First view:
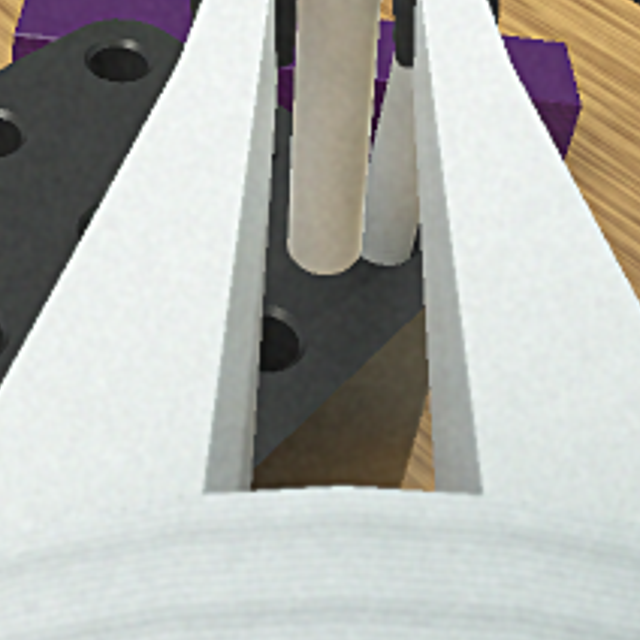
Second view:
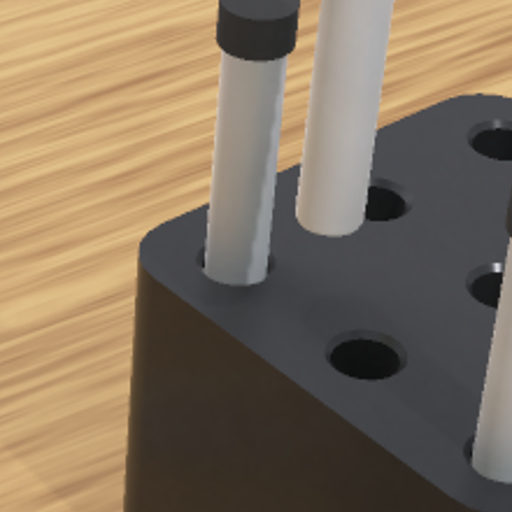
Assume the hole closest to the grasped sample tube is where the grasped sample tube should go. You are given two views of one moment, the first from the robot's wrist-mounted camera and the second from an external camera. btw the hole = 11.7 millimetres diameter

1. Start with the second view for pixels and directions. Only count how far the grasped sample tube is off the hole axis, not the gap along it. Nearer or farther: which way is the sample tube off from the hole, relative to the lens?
Nearer
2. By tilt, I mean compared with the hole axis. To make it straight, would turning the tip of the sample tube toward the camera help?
No
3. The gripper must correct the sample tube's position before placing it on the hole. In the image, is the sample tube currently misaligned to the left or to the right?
To the left
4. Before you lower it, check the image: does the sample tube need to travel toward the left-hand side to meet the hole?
No
